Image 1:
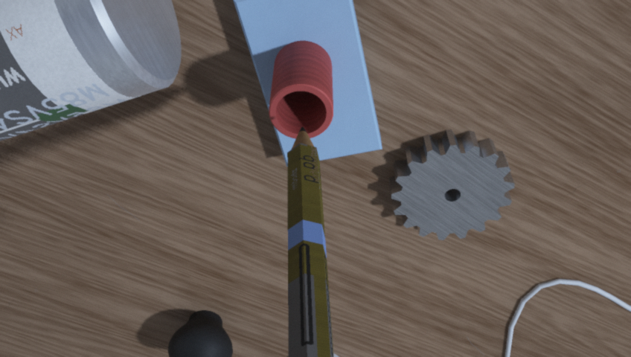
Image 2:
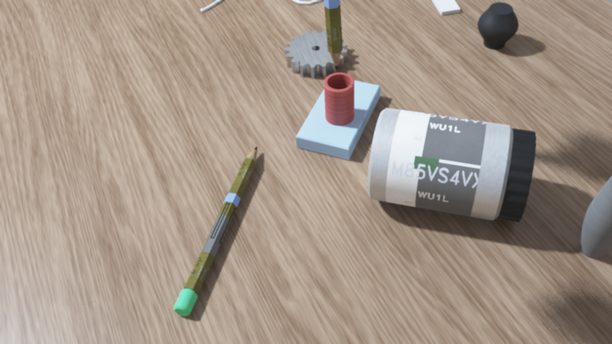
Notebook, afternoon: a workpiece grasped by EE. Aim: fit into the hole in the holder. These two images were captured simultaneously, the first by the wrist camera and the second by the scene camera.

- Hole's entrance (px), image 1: [301, 113]
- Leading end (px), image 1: [302, 128]
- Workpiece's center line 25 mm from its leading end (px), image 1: [304, 180]
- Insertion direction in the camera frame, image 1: [0.00, -0.61, 0.79]
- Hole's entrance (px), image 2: [339, 81]
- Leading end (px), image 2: [336, 69]
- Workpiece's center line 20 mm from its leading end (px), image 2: [334, 42]
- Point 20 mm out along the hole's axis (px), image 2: [338, 56]
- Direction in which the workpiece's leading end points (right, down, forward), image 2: [0.09, 0.70, 0.71]
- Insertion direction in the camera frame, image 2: [0.05, 0.68, 0.73]
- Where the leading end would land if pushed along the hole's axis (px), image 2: [336, 82]
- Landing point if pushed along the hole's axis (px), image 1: [303, 108]
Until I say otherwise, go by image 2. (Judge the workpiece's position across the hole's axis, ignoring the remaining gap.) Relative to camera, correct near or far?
Far
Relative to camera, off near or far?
Near
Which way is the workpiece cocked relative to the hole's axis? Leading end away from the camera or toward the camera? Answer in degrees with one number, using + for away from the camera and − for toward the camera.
-1
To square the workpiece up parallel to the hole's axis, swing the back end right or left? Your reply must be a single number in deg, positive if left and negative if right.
-2
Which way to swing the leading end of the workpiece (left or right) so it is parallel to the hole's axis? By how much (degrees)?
Left, 2°
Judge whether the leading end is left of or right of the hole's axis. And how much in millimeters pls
Left, 1.5 mm
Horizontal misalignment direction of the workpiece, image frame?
left
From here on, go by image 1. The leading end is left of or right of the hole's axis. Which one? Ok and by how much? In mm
Right, 0.6 mm
